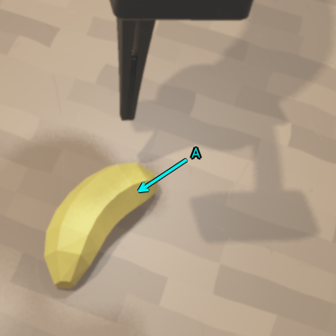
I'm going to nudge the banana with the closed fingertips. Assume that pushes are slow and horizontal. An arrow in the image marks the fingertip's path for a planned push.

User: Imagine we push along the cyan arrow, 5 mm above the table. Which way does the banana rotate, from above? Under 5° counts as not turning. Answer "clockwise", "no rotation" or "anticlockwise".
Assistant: no rotation
